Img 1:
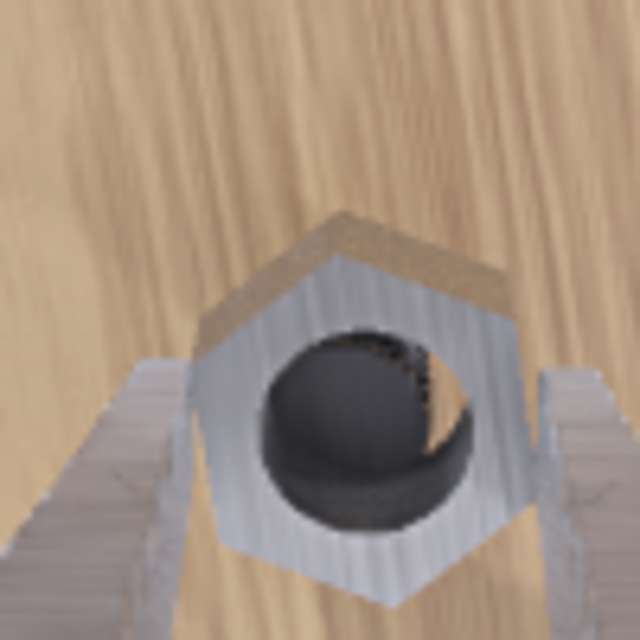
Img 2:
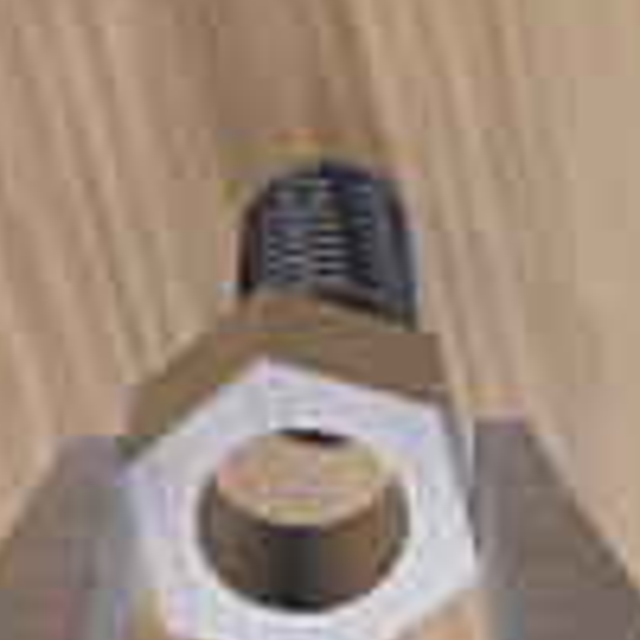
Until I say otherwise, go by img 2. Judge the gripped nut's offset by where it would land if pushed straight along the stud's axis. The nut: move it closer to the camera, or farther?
Closer
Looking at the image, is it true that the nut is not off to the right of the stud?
Yes
